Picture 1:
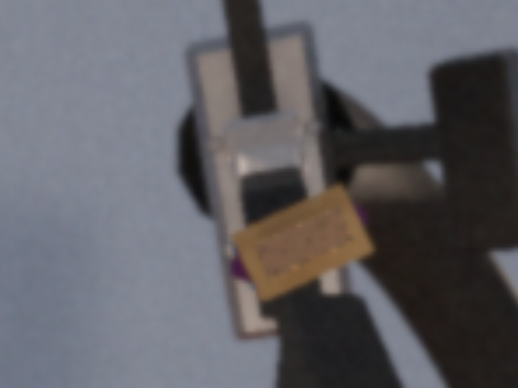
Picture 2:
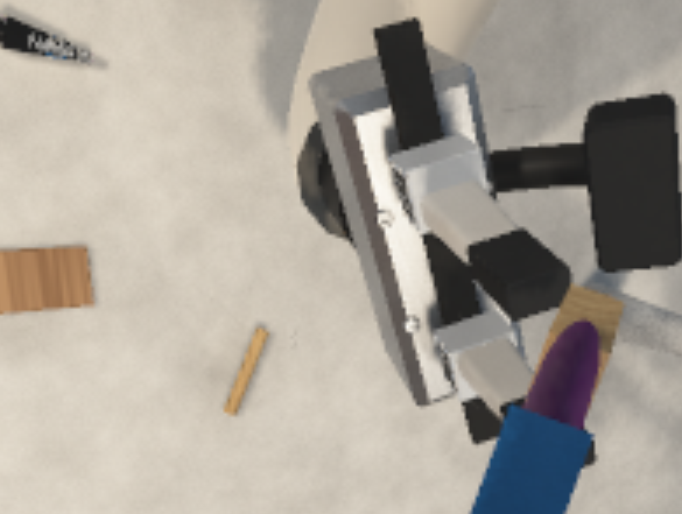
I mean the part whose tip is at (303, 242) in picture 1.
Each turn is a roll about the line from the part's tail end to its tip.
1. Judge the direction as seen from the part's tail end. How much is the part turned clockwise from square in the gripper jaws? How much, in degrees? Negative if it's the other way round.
16.3

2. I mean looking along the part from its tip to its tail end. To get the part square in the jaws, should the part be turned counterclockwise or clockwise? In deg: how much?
clockwise, 16.3 degrees
